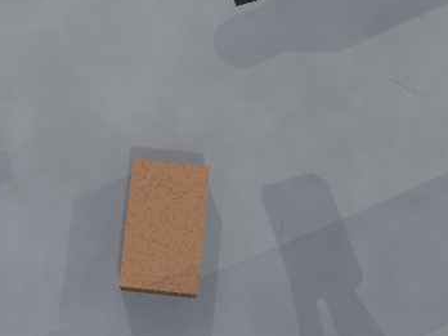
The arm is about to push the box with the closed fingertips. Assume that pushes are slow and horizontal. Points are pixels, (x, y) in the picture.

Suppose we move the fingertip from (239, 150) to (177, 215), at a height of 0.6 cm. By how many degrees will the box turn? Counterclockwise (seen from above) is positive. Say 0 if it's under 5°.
22
